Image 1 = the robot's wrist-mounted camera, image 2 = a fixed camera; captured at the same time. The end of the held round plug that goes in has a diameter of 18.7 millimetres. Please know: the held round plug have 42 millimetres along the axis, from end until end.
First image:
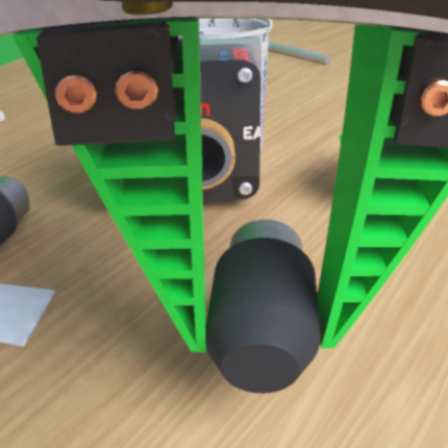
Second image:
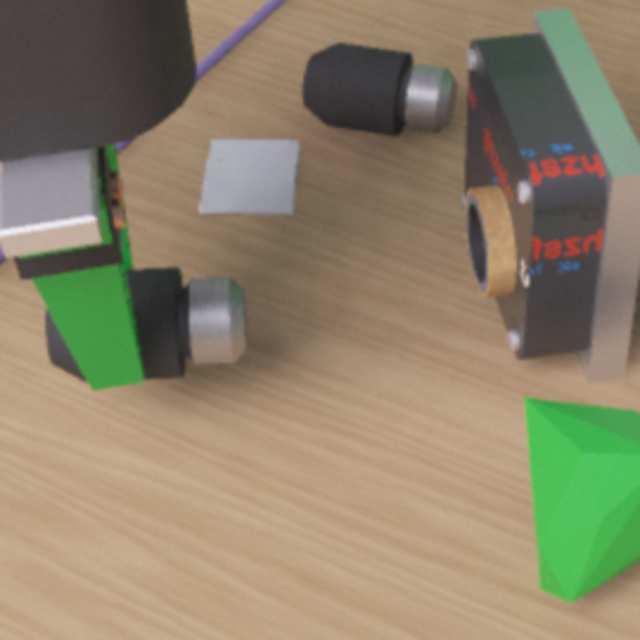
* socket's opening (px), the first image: [198, 158]
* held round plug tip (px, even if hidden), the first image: [266, 242]
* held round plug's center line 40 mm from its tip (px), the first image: [260, 364]
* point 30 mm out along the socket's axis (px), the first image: [197, 203]
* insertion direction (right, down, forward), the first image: [-0.02, -0.66, 0.75]
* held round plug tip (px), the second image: [245, 318]
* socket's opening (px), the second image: [477, 243]
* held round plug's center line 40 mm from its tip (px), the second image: [60, 328]
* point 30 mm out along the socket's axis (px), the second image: [351, 259]
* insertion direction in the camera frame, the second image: [0.98, -0.12, 0.15]
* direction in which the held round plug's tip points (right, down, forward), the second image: [1.00, -0.05, 0.06]
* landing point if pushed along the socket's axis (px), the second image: [496, 285]
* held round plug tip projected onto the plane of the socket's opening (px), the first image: [250, 147]
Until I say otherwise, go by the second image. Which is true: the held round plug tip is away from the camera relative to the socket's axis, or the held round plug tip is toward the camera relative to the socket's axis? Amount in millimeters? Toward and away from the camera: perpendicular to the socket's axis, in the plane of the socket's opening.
toward, 15.7 mm
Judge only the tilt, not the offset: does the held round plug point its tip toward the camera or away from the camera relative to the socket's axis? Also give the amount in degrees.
toward, 5 deg
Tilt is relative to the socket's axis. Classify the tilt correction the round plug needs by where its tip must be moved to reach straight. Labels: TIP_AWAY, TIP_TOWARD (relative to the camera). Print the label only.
TIP_AWAY
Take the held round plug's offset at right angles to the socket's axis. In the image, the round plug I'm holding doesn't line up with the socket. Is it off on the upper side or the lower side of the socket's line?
lower
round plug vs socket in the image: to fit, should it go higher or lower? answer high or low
high
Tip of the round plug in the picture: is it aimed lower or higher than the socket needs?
lower
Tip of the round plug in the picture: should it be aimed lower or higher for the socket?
higher
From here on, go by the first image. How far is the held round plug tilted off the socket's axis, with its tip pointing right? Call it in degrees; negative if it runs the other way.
7
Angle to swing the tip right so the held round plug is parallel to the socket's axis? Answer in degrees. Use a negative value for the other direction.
-7
